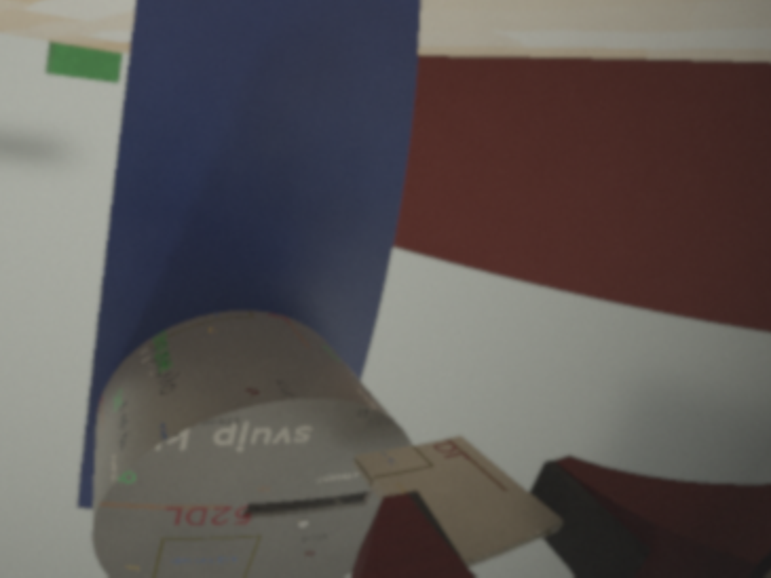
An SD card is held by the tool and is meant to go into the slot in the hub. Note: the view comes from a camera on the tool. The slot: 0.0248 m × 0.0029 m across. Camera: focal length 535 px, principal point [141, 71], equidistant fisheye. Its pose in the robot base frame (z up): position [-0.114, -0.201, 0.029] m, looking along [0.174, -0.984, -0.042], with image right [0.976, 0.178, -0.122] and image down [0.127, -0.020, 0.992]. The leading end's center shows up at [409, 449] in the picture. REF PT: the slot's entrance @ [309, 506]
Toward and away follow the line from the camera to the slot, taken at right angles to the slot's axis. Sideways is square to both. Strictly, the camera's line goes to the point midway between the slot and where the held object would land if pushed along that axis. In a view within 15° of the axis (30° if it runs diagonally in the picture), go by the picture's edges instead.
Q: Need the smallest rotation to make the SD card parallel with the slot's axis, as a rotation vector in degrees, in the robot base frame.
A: [2, 0, 1]

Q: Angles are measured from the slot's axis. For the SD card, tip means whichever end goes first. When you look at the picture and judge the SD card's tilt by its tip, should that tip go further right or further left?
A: The tip should go further right.

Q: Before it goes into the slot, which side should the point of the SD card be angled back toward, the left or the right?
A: It should be angled back toward the right.

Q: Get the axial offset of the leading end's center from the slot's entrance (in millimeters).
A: 2.8

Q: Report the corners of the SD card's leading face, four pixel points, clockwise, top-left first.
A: [355, 454], [460, 434], [457, 443], [352, 463]

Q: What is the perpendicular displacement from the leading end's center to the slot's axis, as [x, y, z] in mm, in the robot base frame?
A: [-15.7, -2.1, 14.2]

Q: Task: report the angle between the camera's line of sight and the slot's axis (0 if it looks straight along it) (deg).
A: 49

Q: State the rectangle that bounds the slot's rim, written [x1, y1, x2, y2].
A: [245, 493, 368, 515]

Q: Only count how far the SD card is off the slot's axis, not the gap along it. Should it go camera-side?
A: No.

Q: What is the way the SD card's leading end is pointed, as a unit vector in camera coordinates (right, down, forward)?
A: [-0.07, 0.07, 1.00]

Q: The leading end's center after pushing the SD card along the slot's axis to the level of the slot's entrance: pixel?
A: [403, 442]

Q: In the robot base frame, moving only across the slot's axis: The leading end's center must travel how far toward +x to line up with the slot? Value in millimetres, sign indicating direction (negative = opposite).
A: -15.7

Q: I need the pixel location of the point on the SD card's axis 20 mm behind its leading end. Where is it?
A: [466, 508]

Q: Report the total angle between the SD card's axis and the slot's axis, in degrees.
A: 2

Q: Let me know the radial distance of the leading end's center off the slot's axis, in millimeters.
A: 21.3
